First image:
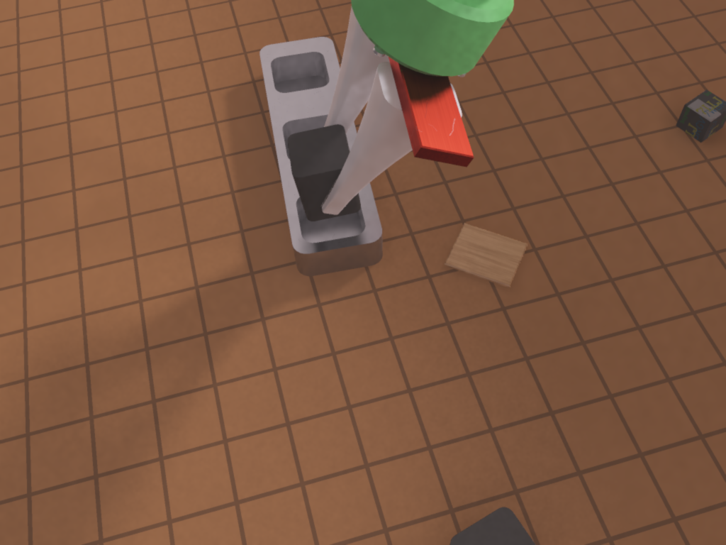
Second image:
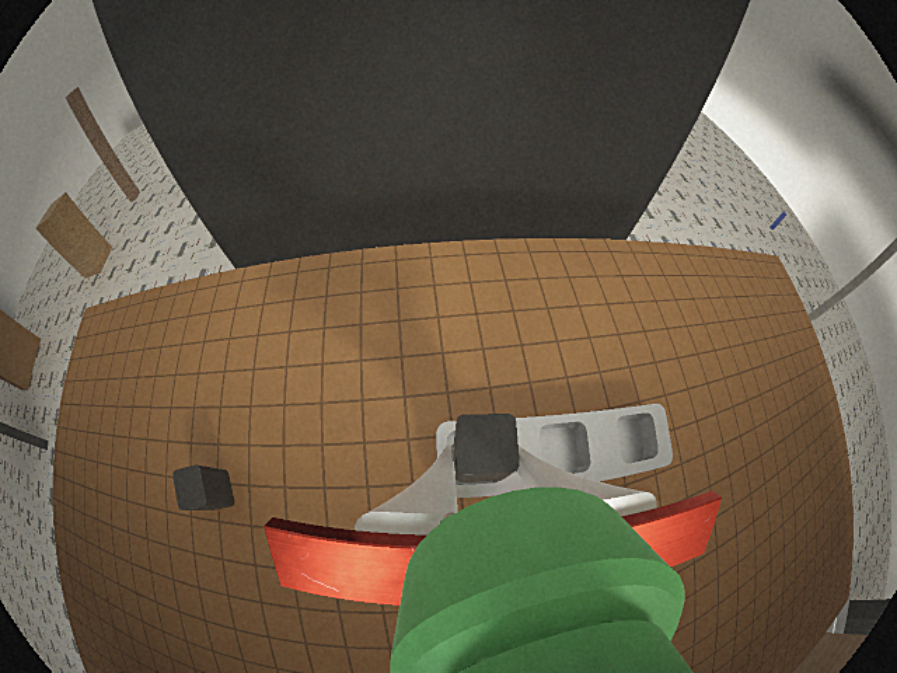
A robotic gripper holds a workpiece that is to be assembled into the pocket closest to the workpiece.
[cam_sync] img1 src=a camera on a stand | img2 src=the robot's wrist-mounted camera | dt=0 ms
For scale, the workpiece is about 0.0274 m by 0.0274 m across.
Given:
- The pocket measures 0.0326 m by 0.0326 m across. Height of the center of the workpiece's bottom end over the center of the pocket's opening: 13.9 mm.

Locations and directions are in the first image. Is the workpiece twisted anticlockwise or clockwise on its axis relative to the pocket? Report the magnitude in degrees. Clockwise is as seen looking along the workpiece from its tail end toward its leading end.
2.0° clockwise

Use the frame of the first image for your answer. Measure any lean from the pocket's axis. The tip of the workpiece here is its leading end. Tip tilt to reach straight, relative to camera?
2.2° toward the camera.

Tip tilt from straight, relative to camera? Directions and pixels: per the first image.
2.2° away from the camera.

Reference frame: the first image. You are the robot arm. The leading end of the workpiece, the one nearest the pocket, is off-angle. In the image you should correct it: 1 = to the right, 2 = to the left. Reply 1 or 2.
2

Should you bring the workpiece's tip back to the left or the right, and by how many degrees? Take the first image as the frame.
The left, 5.8°
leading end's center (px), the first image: (331, 195)
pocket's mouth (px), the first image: (330, 214)
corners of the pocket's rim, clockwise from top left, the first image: (294, 195), (355, 185), (367, 233), (303, 244)
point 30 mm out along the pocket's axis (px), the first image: (325, 174)
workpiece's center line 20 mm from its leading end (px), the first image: (323, 169)
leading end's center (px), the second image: (479, 457)
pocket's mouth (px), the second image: (475, 456)
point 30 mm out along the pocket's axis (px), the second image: (483, 451)
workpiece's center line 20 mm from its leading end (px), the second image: (483, 449)
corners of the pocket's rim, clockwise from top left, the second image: (446, 430), (501, 427), (505, 481), (448, 485)
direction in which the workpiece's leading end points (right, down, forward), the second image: [0.00, 0.53, 0.85]
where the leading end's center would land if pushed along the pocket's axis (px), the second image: (476, 458)
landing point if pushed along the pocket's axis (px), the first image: (332, 213)
